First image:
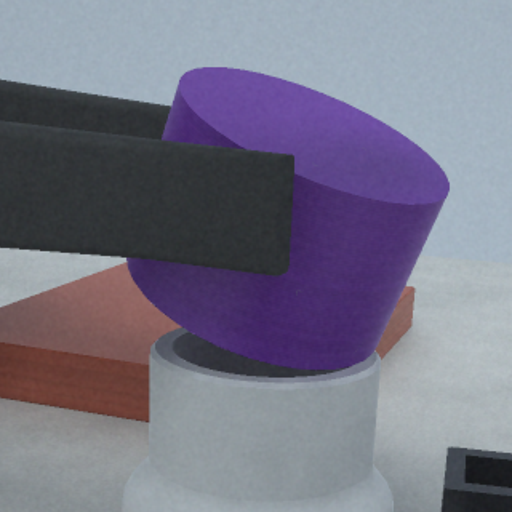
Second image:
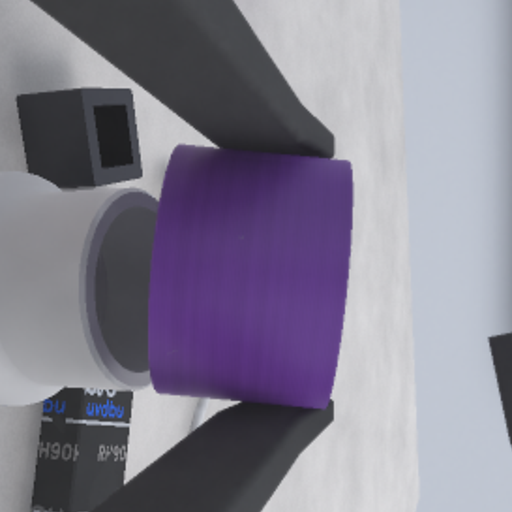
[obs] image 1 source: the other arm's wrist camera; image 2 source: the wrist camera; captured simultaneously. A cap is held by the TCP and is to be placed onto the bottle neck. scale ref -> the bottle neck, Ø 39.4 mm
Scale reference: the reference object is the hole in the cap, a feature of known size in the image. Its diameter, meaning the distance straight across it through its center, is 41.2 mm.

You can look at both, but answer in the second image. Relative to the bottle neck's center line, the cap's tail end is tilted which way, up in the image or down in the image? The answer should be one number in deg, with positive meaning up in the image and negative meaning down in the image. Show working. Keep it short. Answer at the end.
Leading end at (170, 270)
30 mm back along its center line: (331, 285)
If it were straight, that would be at (325, 268)
The difference has a component of 16.3 px down in the image
At about 5.62 px/mm, that's 16.3 / 5.62 = 2.9 mm
Its tail end leans asin(2.9 / 30) = 6° that way, so its leading end points up in the image
=> -6
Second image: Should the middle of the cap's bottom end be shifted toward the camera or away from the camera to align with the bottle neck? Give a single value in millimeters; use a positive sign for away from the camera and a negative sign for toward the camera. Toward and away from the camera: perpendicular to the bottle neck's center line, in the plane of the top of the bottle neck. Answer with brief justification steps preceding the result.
The second image: leading end at (170, 270), bottle neck at (142, 289)
The first image: leading end at (257, 292), bottle neck at (267, 348)
Let g be the gap along the axis, d the offset away from the second image's camera, and s the offset downward in the second image
s ≈ -3.7 mm
In the second image it looks 5.1 mm out along the axis: 0.86 g + 0.51 d + 0.01 s = 5.1
In the first image it looks -2.3 mm across the axis (right is positive): 0.91 d - 0.4 s = -2.3
Solving: g = 8.4 mm, d = -4.2 mm
=> 4.2
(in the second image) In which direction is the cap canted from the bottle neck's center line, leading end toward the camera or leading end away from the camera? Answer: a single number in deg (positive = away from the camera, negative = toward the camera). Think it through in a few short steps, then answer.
If it were straight, the cap would be seen about 61° from end-on
It's seen about 82° from end-on
Its tail end leans 82 - 61 = 21° away from the camera, so its leading end points toward the camera
=> -21
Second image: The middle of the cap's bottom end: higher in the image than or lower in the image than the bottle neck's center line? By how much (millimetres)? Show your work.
Leading end at (170, 270), bottle neck at (142, 289)
Gap along the axis ≈ 8.5 mm
Pushed straight on, it lands at (131, 270)
Its miss has a component of 19.5 px up in the image
Scale that way ≈ 5.22 px/mm
Offset = 19.5 / 5.22 = 3.7 mm
=> 3.7 mm higher
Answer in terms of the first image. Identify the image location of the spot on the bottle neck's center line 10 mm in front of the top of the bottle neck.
(270, 291)
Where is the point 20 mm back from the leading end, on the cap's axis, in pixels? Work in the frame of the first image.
(296, 191)
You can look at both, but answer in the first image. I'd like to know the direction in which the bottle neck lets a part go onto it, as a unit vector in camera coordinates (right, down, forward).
[-0.08, 0.95, 0.30]
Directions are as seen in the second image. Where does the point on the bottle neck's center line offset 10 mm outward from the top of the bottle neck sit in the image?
(188, 289)
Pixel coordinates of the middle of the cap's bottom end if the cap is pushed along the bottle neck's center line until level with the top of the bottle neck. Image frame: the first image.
(254, 339)
